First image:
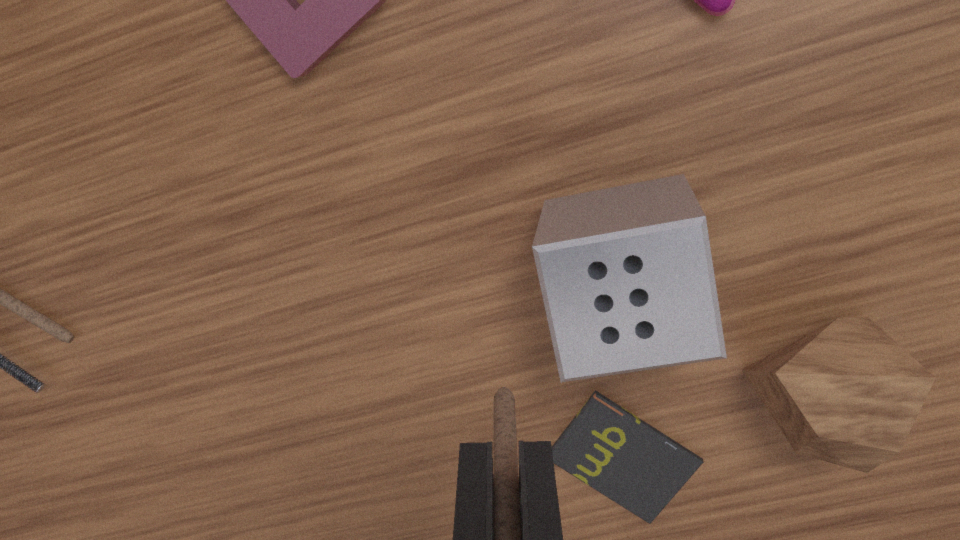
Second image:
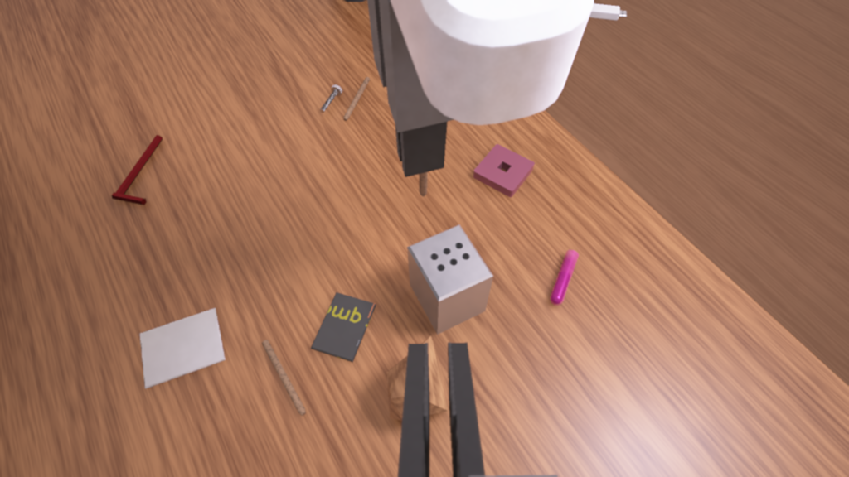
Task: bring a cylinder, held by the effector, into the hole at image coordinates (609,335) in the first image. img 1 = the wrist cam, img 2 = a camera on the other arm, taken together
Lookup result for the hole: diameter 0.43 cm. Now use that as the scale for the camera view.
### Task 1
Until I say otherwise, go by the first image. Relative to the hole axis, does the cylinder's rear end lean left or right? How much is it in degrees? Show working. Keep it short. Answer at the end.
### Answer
Tip at (504, 393)
30 mm back along its center line: (506, 480)
If it were straight, that would be at (483, 476)
The difference has a component of 22.4 px right
At about 6.23 px/mm, that's 22.4 / 6.23 = 3.6 mm
Its rear end leans asin(3.6 / 30) = 7° that way, so its tip points left
Final answer: Right, 7°
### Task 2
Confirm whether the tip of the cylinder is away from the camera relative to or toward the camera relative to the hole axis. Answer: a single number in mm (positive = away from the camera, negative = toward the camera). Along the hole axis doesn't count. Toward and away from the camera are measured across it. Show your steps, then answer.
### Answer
The first image: tip at (504, 393), hole at (609, 335)
The second image: tip at (423, 194), hole at (434, 256)
Let g be the gap along the axis, d the offset away from the first image's camera, and s the offset to the right in the first image
s ≈ -20.7 mm
In the first image it looks 10.7 mm out along the axis: 0.38 g + 0.92 d + 0.14 s = 10.7
In the second image it looks 32.6 mm out along the axis: 0.5 g - 0.18 d - 0.84 s = 32.6
Solving: g = 31.1 mm, d = 1.9 mm
Final answer: 1.9
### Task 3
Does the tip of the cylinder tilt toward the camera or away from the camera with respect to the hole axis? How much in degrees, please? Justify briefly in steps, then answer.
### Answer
Tip at (504, 393)
30 mm back along its center line: (506, 480)
If it were straight, that would be at (483, 476)
The difference has a component of 1.4 px away from the camera
At about 5.43 px/mm, that's 1.4 / 5.43 = 0.3 mm
Its rear end leans asin(0.3 / 30) = 1° that way, so its tip points toward the camera
Final answer: Toward, 1°
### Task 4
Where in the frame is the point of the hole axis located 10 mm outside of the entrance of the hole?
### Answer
(610, 352)
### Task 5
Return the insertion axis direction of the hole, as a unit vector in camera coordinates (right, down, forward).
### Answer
[0.13, -0.30, 0.94]
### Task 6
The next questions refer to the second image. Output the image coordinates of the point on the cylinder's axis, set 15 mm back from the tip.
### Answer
(423, 179)
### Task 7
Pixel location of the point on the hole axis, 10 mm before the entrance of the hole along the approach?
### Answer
(434, 247)
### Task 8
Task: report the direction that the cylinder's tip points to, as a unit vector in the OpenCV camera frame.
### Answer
[-0.01, 0.43, 0.90]
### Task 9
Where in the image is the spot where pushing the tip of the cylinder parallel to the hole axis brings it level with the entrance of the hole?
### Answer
(423, 226)
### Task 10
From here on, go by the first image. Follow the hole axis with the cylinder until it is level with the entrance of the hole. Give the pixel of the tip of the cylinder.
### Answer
(518, 333)
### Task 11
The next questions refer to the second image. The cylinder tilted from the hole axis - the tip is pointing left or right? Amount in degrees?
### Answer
Left, 1°
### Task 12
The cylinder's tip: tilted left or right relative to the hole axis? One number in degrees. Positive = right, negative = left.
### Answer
-1
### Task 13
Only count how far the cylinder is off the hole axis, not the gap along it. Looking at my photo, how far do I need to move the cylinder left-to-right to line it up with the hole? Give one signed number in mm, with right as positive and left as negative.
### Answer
+6.0 mm
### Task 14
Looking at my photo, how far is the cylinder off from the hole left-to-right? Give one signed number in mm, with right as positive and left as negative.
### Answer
-6.0 mm
